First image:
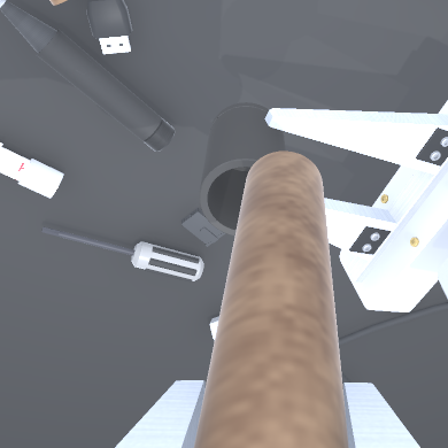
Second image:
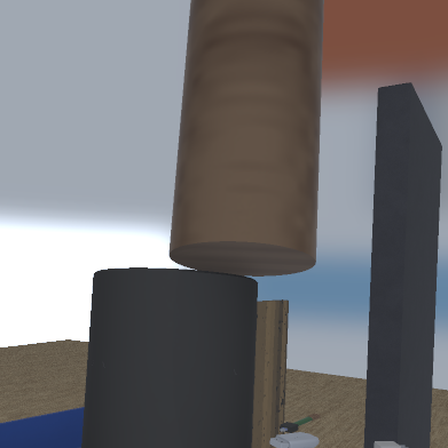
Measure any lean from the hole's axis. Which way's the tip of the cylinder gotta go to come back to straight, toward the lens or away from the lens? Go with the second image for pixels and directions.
Away
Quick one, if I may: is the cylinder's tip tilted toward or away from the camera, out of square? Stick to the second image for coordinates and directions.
Toward
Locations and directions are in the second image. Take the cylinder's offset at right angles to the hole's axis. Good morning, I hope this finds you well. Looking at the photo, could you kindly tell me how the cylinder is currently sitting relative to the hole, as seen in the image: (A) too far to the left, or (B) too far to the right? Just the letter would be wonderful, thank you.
B
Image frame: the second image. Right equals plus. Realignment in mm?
-12.2 mm
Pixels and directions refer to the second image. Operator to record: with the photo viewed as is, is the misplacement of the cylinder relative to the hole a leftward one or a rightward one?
Rightward
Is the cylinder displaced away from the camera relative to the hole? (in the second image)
No
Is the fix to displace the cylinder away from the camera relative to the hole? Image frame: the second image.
Yes
